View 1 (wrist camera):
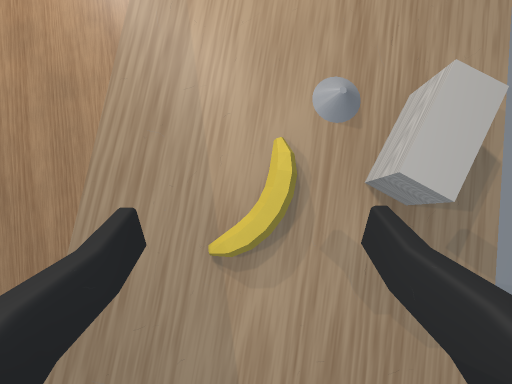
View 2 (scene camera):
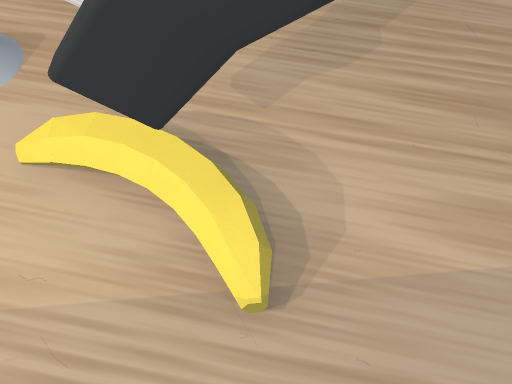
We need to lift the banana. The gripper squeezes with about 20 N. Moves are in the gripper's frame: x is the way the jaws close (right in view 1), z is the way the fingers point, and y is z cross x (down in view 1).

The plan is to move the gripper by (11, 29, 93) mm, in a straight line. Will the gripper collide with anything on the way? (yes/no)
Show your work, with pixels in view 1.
Path of the gripper's tip: (254, 227) to (266, 188)
Height above the table: 135 mm to 42 mm
Nothing is in the way.
Answer: no

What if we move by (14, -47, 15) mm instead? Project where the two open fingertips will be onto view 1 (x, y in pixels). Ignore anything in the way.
(161, 121) and (406, 120)

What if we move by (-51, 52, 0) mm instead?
(75, 300) and (259, 298)

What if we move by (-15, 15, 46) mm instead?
(152, 204) and (309, 203)

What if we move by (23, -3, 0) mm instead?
(188, 222) and (414, 220)
